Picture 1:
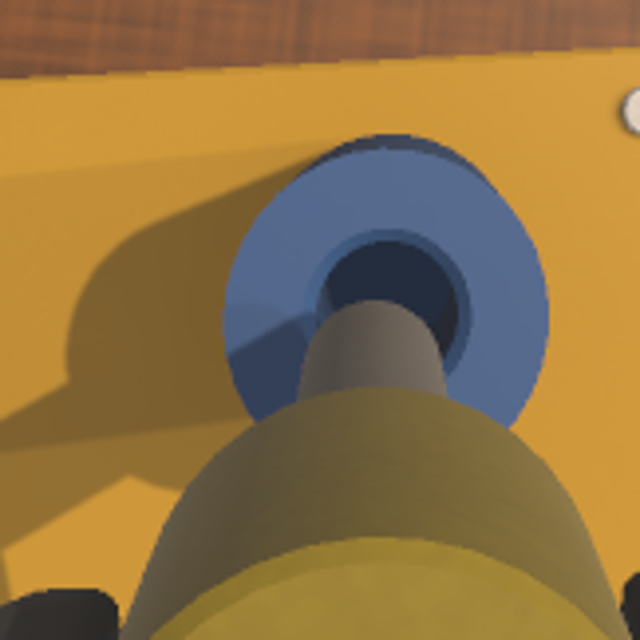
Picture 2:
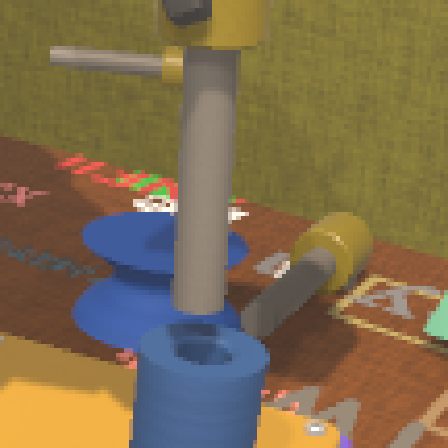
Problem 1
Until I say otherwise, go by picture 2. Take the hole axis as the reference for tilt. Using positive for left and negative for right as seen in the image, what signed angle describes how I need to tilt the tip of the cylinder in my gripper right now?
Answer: 3°
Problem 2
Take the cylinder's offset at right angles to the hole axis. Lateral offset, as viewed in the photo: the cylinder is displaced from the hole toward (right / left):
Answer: Left
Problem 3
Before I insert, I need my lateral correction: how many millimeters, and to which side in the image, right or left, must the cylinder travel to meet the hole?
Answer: 2.0 mm, right
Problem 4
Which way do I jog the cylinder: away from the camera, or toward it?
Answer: toward
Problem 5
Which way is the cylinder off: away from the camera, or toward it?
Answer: away
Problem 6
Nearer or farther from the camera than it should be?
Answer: farther
